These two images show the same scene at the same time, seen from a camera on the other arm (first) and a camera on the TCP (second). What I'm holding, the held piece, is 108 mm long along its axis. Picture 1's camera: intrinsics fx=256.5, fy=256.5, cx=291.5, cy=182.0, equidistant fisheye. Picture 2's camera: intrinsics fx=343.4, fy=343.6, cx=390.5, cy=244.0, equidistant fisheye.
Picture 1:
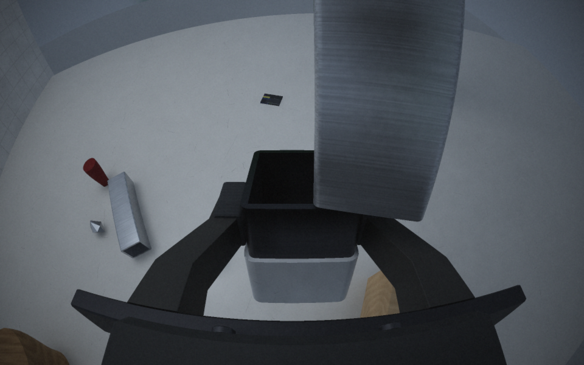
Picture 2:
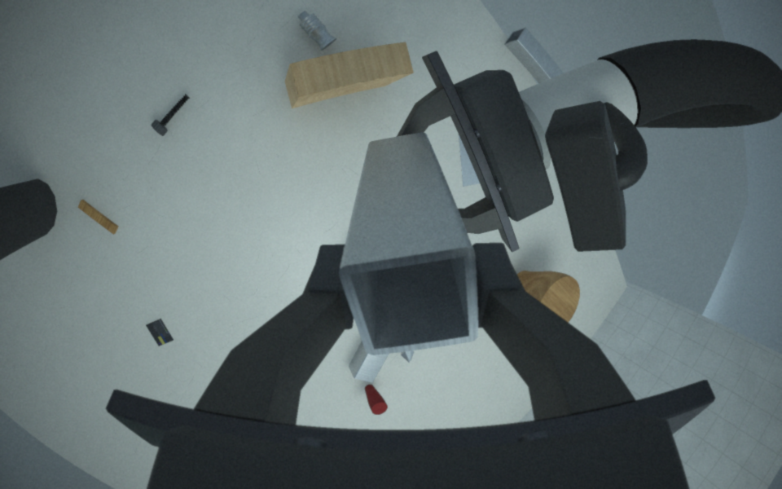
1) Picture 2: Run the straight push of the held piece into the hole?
No. Twist the held piece 17° counterclockwise, as seen from its rear end. Move the held piece 22.3 mm away from the camera. Then slide it straight in.

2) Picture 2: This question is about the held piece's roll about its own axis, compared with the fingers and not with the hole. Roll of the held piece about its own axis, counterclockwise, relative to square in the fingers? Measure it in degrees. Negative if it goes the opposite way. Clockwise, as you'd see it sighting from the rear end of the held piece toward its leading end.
9
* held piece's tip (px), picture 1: (370, 183)
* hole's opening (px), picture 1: (302, 174)
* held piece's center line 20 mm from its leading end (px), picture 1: (379, 120)
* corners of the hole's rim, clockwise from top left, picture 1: (259, 152), (341, 152), (358, 203), (247, 203)
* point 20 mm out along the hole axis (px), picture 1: (303, 115)
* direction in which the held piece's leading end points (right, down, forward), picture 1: [0.03, 0.83, 0.55]
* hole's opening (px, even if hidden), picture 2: (404, 202)
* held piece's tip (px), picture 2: (402, 164)
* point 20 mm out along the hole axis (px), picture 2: (405, 218)
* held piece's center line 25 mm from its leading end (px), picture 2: (403, 181)
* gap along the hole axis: 2.1 mm
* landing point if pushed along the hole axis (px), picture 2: (402, 163)
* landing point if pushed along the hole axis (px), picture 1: (369, 189)

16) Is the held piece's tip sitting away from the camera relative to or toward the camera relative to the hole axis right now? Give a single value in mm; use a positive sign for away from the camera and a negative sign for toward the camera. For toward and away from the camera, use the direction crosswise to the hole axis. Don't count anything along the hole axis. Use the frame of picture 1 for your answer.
-4.3

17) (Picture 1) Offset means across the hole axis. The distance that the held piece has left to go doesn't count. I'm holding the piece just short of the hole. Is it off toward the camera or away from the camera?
It's off toward the camera.
